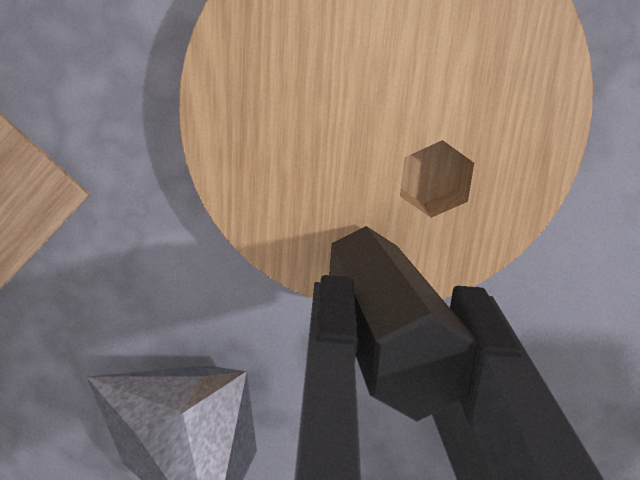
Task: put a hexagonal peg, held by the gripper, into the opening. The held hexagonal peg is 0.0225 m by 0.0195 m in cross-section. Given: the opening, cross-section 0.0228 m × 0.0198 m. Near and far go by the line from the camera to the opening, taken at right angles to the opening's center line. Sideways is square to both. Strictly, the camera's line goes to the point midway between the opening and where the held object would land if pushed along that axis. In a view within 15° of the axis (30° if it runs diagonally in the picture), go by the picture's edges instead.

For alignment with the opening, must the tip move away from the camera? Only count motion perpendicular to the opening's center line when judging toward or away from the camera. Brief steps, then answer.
Tip at (362, 262), opening at (436, 179)
Gap along the axis ≈ 3.5 mm
Pushed straight in, it lands at (361, 257)
Its miss has a component of 49.9 px away from the camera
Scale that way ≈ 3.23 px/mm
Offset = 49.9 / 3.23 = 15.4 mm
So: No
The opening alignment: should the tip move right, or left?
Right
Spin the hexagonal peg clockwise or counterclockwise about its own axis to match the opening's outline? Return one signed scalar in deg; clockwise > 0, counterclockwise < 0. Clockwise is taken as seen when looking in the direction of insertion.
0
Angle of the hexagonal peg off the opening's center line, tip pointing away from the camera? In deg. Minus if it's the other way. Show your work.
Tip at (362, 262)
50 mm back along its center line: (405, 336)
If it were straight, that would be at (372, 350)
The difference has a component of 1.7 px towards the camera
At about 4.22 px/mm, that's 1.7 / 4.22 = 0.4 mm
Its back end leans asin(0.4 / 50) = 0° that way
So: 0
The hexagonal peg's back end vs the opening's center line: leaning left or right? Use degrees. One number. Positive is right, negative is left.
+9
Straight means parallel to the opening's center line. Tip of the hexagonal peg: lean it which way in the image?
Right
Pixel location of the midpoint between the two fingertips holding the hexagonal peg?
(398, 315)
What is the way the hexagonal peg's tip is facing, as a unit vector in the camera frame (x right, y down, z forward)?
[-0.11, -0.27, 0.96]
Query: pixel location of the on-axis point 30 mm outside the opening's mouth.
(458, 209)
